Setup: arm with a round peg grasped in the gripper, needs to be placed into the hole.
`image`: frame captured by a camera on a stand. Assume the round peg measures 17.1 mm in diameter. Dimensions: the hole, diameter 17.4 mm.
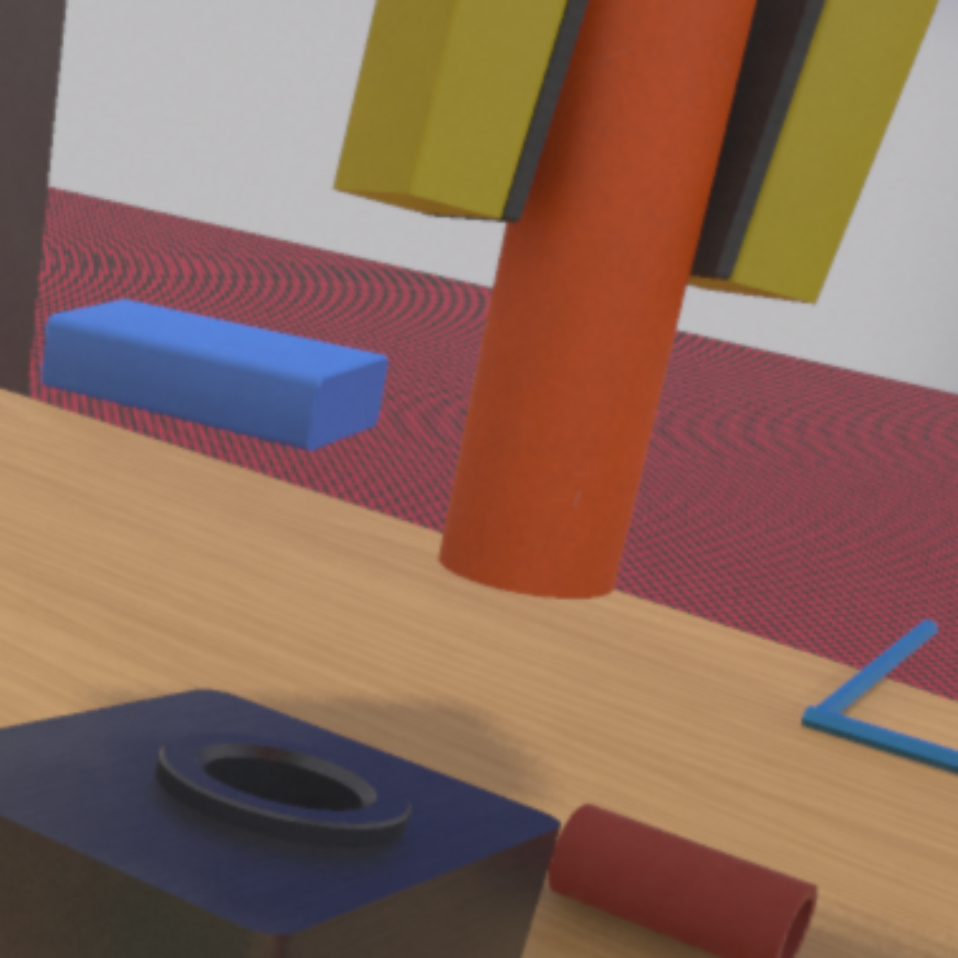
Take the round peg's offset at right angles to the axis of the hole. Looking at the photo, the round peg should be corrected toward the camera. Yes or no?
No

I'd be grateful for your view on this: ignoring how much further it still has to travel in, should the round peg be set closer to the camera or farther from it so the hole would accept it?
farther

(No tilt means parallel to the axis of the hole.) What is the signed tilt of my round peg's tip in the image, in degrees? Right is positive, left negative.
3°

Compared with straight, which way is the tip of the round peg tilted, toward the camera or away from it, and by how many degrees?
Away from the camera, 5°

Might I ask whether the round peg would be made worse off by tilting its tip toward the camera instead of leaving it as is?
No

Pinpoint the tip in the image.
[525, 571]

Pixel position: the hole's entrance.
[285, 775]

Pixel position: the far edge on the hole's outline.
[294, 754]

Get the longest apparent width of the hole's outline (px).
164

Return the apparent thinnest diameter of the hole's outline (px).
47

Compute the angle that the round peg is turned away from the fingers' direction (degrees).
10

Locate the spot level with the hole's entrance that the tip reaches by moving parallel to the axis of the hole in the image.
[454, 826]
